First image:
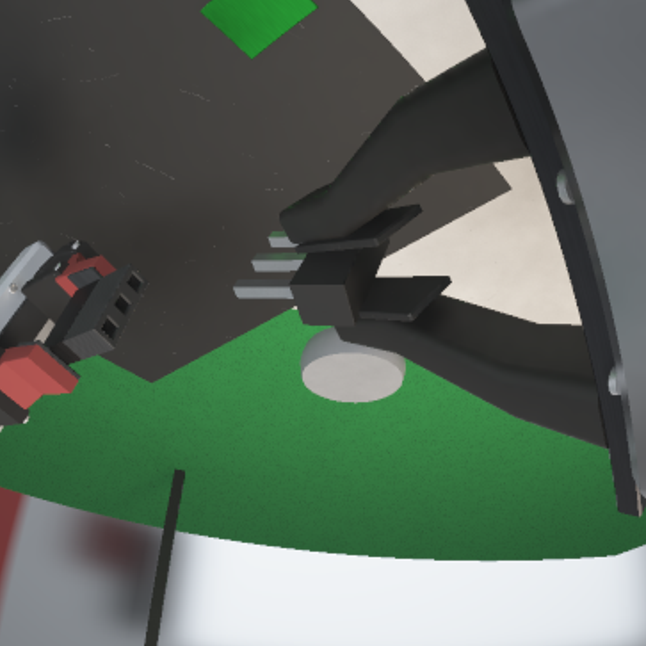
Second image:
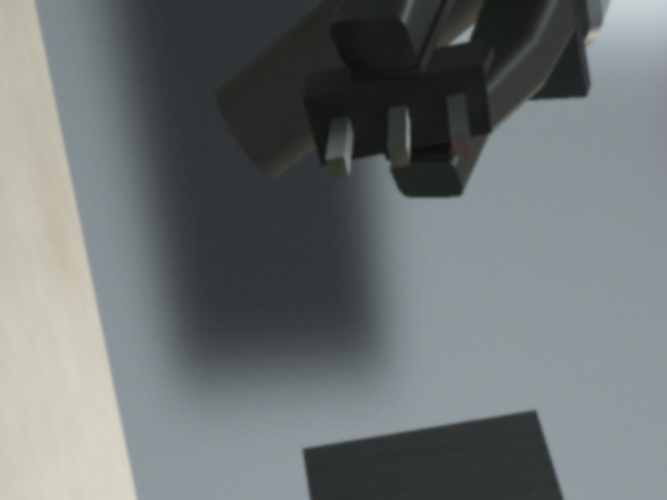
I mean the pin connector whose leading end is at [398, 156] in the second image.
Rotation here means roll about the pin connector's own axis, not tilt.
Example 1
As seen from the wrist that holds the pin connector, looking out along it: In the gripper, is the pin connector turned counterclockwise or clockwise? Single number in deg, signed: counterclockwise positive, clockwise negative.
10

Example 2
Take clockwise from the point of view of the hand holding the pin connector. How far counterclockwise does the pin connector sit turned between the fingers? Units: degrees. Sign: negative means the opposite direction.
10

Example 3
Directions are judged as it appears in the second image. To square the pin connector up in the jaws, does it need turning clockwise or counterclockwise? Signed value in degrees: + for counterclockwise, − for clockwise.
10

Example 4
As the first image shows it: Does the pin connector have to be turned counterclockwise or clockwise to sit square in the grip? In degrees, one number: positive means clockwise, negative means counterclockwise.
10
